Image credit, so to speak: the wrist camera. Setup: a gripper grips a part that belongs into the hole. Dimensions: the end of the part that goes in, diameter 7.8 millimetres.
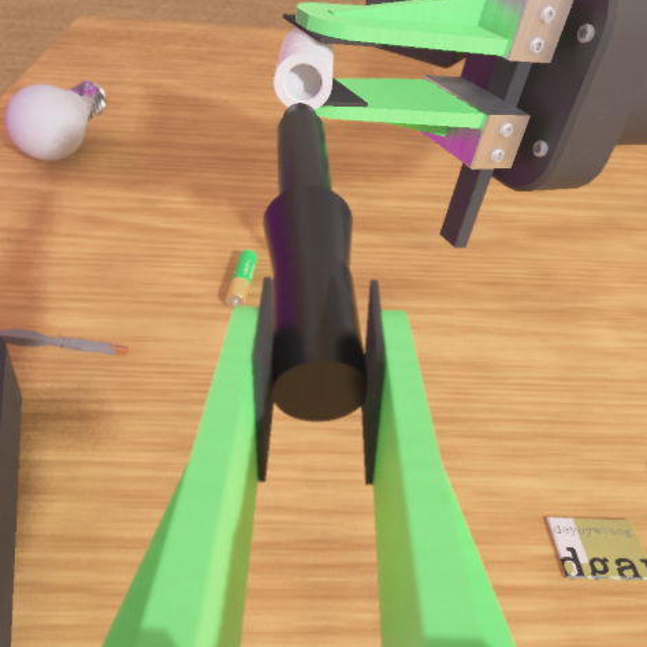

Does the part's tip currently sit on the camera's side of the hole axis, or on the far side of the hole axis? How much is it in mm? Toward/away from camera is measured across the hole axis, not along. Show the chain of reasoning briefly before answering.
Tip at (299, 117), hole at (303, 83)
Gap along the axis ≈ 12.5 mm
Pushed straight in, it lands at (302, 97)
Its miss has a component of 14.1 px away from the camera
Scale that way ≈ 4.05 px/mm
Offset = 14.1 / 4.05 = 3.5 mm
So: far side, 3.5 mm
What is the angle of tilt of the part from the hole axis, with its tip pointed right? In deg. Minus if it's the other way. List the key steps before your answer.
Tip at (299, 117)
50 mm back along its center line: (310, 256)
If it were straight, that would be at (284, 234)
The difference has a component of 28.4 px right
At about 5.77 px/mm, that's 28.4 / 5.77 = 4.9 mm
Its tail end leans asin(4.9 / 50) = 6° that way, so its tip points left
So: -6
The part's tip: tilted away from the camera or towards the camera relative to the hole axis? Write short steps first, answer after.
If it were straight, the part would be seen about 23° from end-on
It's seen about 28° from end-on
Its tail end leans 28 - 23 = 5° away from the camera, so its tip points towards the camera
So: towards
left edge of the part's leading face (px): (282, 116)
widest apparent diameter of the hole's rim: 37 px
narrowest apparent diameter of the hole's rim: 36 px
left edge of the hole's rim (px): (285, 80)
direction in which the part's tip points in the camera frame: [-0.06, -0.70, 0.71]
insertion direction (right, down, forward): [0.03, -0.63, 0.77]
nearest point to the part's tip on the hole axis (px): (300, 103)
